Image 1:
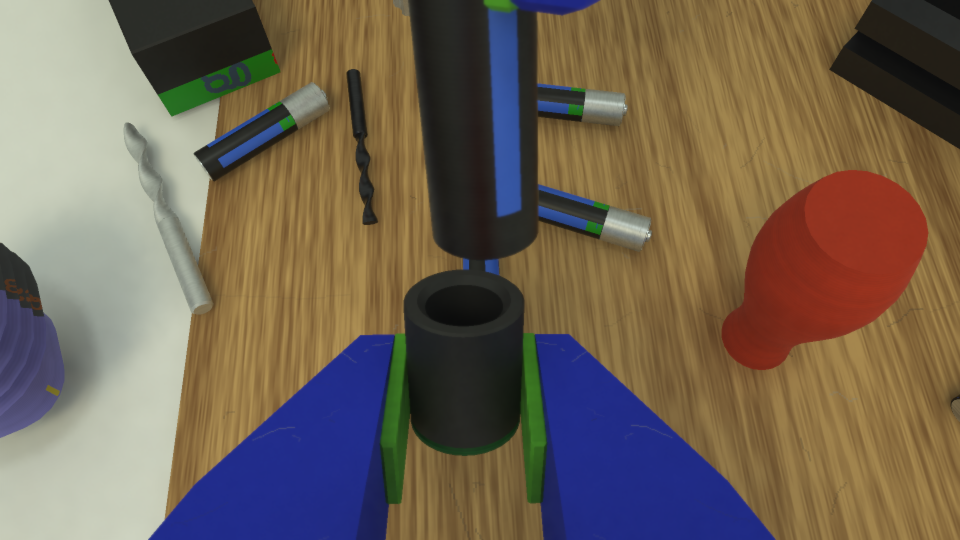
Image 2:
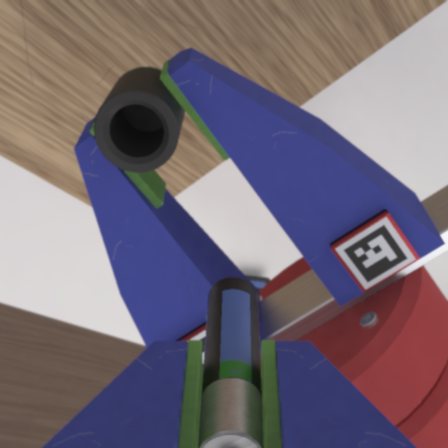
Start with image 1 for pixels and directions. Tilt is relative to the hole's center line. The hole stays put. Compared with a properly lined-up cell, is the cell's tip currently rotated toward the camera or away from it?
The tip is rotated 4° away from the camera.

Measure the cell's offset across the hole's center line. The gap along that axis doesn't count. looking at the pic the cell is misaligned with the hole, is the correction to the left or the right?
to the left

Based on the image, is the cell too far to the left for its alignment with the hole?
No

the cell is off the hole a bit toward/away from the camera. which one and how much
toward, 34.3 mm

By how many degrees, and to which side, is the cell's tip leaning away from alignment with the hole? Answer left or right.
3 degrees, right
